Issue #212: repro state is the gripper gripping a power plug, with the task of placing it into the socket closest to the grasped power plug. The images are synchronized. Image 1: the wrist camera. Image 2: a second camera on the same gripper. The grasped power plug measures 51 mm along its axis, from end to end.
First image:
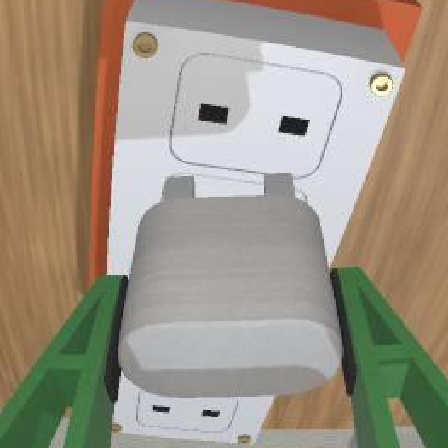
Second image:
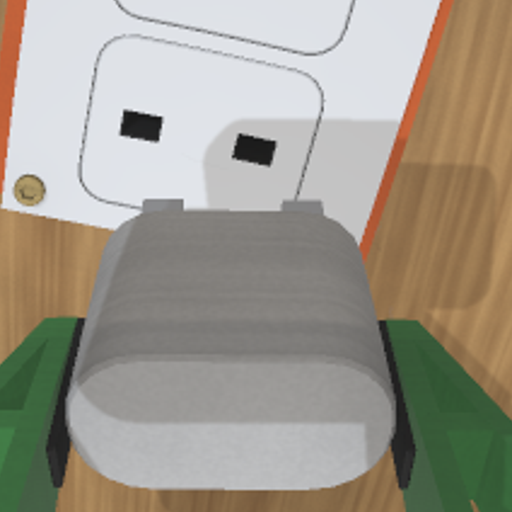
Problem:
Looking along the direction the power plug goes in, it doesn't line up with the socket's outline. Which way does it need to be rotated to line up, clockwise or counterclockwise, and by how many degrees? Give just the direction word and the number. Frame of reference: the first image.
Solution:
clockwise 12
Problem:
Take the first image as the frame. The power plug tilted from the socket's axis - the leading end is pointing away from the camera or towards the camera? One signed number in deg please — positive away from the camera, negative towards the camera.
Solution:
2
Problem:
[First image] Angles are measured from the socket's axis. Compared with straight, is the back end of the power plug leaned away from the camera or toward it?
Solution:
Toward the camera
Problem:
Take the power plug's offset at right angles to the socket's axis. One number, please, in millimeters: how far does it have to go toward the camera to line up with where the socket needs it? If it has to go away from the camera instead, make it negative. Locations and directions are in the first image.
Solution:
-2 mm
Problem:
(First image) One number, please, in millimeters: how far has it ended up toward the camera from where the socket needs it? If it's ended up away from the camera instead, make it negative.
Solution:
+2 mm
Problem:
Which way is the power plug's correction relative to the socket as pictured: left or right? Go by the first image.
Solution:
Right
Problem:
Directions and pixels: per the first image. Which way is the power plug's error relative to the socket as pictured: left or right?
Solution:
Left
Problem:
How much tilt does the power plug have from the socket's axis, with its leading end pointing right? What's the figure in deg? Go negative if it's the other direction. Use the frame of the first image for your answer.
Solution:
0
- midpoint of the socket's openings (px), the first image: [254, 120]
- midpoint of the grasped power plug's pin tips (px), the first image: [229, 180]
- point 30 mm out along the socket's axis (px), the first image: [259, 189]
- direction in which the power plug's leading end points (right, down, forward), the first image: [-0.03, -0.58, 0.82]
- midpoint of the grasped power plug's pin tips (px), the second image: [232, 208]
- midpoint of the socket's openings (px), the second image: [198, 137]
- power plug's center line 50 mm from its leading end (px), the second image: [231, 421]
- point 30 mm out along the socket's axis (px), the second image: [188, 205]
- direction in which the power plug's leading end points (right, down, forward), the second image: [-0.01, -0.60, 0.80]
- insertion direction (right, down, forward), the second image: [-0.01, -0.56, 0.83]
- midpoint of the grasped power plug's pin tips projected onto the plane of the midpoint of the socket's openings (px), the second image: [234, 145]
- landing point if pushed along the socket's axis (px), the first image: [228, 116]
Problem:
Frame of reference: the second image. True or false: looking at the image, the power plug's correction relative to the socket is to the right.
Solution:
False
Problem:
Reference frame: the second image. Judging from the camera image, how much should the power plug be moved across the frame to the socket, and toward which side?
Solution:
7 mm toward the left
